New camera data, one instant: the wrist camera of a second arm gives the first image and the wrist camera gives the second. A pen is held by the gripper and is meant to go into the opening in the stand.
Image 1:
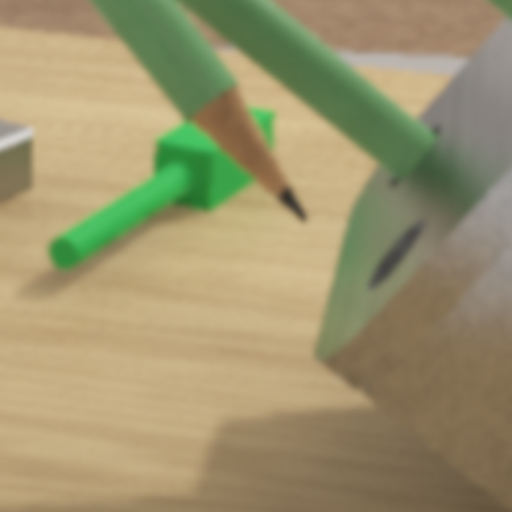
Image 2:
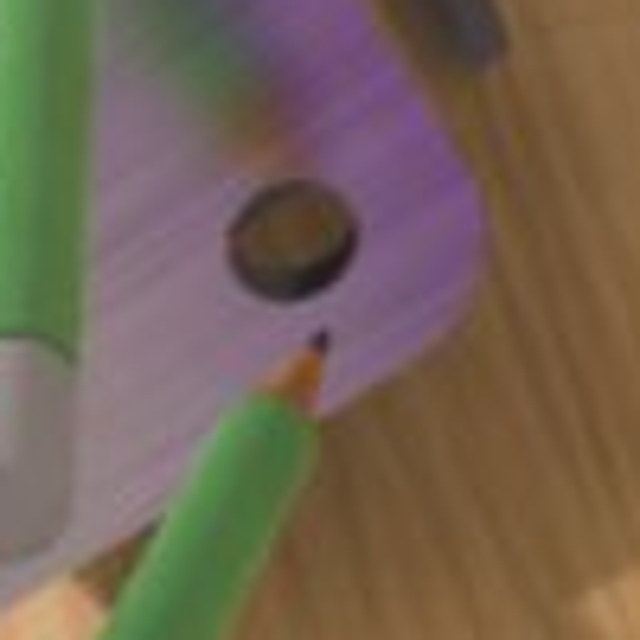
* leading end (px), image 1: (305, 220)
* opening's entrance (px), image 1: (396, 254)
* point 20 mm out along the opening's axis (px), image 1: (261, 147)
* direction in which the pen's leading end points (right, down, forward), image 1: [0.62, 0.79, 0.02]
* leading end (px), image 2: (324, 333)
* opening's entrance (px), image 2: (292, 242)
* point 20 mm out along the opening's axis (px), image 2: (297, 364)
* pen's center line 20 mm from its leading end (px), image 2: (255, 461)
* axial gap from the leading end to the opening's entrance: 11 mm
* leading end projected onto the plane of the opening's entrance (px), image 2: (320, 269)
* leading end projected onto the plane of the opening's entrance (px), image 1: (376, 277)
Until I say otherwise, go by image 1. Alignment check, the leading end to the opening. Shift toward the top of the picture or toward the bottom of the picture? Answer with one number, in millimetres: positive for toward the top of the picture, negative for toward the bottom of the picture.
3
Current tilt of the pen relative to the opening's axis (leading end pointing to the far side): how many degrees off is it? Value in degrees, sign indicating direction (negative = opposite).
-9
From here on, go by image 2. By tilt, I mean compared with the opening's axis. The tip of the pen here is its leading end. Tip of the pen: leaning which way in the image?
Right
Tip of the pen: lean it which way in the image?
Left
